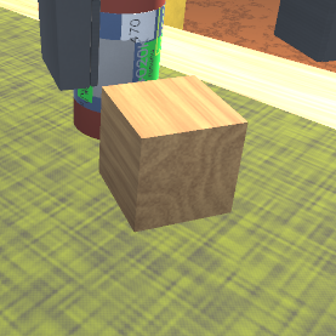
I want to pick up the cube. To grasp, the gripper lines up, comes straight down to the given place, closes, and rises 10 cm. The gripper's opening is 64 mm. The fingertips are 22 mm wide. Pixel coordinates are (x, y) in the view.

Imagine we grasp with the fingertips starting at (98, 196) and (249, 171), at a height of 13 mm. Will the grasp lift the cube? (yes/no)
yes
